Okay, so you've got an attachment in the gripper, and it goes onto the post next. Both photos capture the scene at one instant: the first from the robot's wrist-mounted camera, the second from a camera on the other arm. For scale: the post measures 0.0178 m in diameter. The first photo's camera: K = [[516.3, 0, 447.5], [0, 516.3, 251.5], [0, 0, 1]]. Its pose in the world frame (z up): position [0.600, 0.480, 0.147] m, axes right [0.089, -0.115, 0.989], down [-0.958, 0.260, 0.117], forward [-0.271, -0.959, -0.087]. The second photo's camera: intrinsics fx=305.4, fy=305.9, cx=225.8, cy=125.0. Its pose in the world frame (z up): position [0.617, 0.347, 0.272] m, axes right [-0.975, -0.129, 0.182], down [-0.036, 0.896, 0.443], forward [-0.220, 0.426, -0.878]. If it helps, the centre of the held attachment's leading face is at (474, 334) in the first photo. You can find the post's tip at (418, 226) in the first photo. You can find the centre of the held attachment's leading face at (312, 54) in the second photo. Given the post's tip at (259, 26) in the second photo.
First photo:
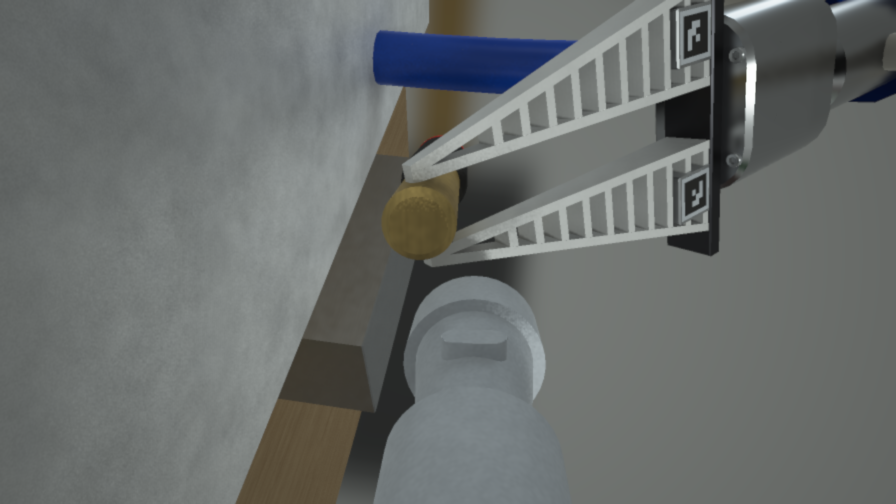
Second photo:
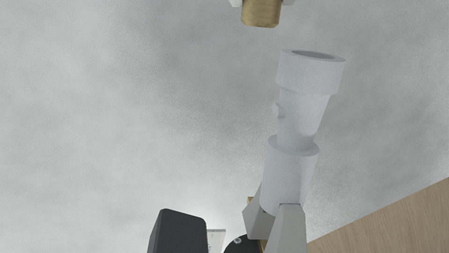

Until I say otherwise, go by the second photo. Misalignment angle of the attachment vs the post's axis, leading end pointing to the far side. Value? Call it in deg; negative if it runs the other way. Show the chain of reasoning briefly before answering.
Leading end at (312, 54)
50 mm back along its center line: (291, 154)
If it were straight, that would be at (293, 155)
The difference has a component of 0.7 px to the far side
At about 0.83 px/mm, that's 0.7 / 0.83 = 0.8 mm
Its tail end leans asin(0.8 / 50) = 1° that way, so its leading end points to the near side
=> -1
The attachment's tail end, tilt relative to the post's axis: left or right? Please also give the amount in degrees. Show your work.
Leading end at (312, 54)
50 mm back along its center line: (291, 154)
If it were straight, that would be at (293, 155)
The difference has a component of 2.3 px left
At about 2.03 px/mm, that's 2.3 / 2.03 = 1.1 mm
Its tail end leans asin(1.1 / 50) = 1° that way, so its leading end points right
=> 1 deg left
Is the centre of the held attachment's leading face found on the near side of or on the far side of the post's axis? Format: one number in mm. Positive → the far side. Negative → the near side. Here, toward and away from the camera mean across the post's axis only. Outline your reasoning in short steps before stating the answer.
The second photo: leading end at (312, 54), post at (259, 26)
The first photo: leading end at (474, 334), post at (418, 226)
Let g be the gap along the axis, d the offset away from the second photo's camera, and s the offset to the right in the second photo
s ≈ 25.9 mm
In the second photo it looks 9.4 mm out along the axis: 1.0 g - 0.04 d = 9.4
In the first photo it looks 20.3 mm across the axis (right is positive): -0.79 d + 0.61 s = 20.3
Solving: g = 9.2 mm, d = -5.7 mm
=> -5.7
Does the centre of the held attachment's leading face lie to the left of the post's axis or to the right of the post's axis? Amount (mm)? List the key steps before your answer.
Leading end at (312, 54), post at (259, 26)
Gap along the axis ≈ 9.1 mm
Pushed straight on, it lands at (316, 33)
Its miss has a component of 58.2 px right
Scale that way ≈ 2.25 px/mm
Offset = 58.2 / 2.25 = 25.9 mm
=> 25.9 mm right
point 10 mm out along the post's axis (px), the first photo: (414, 237)
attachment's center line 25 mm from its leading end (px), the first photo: (473, 394)
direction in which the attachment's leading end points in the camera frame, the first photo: [0.05, -0.27, 0.96]
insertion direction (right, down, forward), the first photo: [0.03, -0.29, 0.96]
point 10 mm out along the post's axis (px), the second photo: (256, 48)
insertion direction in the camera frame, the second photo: [0.09, -0.93, -0.35]
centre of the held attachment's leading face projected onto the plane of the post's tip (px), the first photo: (473, 318)
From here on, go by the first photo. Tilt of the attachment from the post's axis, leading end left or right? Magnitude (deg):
1 deg right
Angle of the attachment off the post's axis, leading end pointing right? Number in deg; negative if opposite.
+1
